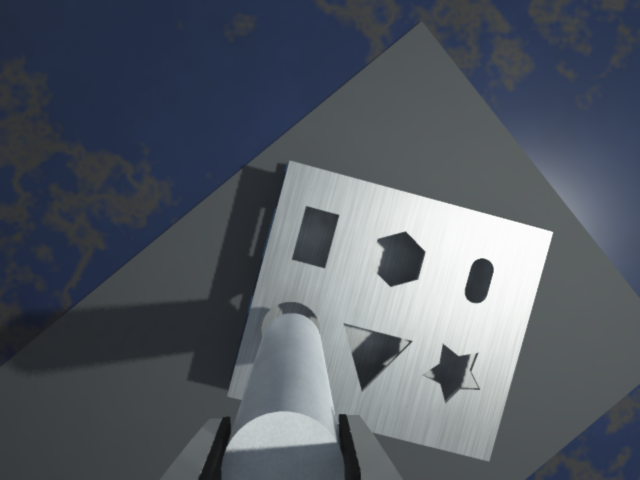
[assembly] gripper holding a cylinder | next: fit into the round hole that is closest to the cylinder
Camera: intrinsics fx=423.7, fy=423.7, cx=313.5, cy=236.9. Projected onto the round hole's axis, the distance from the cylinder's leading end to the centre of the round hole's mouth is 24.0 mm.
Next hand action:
It's lined up and straight, so push it straight in.
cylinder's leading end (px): (291, 342)
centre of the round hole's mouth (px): (290, 331)
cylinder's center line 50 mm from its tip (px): (289, 375)
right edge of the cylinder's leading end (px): (320, 342)
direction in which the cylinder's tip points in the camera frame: [-0.03, -0.03, 1.00]
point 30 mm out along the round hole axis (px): (289, 345)
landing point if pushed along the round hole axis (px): (292, 331)
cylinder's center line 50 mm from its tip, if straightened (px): (289, 375)
